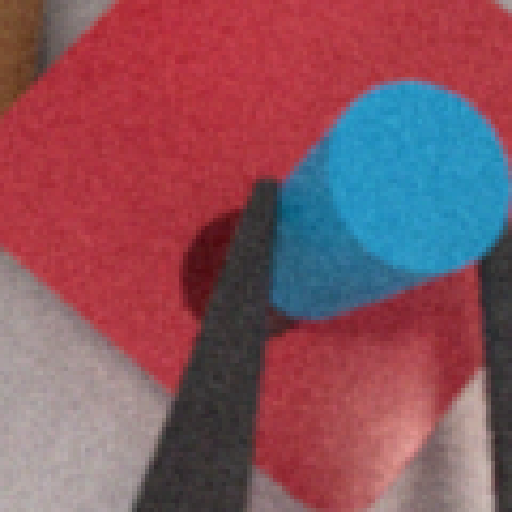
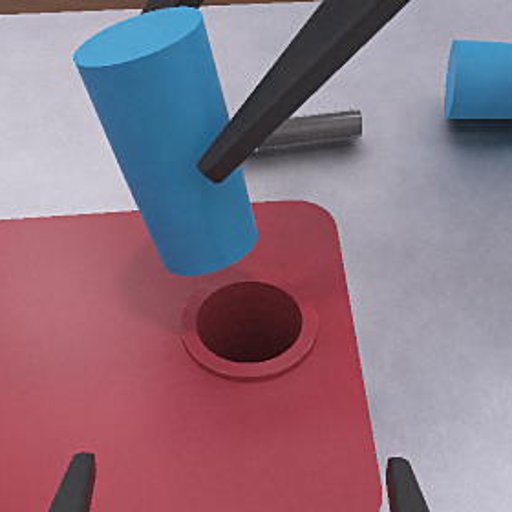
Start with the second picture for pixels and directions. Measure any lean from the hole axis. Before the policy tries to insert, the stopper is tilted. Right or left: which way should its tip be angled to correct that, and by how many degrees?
Left, 13 degrees
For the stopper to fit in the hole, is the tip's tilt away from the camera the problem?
No
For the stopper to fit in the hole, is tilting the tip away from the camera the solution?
Yes
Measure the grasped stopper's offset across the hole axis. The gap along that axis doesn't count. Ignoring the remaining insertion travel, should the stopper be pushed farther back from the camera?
No.
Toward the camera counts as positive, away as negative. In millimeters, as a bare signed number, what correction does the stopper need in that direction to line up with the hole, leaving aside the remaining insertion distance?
8.4
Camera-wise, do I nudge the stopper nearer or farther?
nearer
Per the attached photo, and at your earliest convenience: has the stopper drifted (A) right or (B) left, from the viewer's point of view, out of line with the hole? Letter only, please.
B
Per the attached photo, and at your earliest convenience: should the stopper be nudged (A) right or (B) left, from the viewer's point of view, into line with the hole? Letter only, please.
A
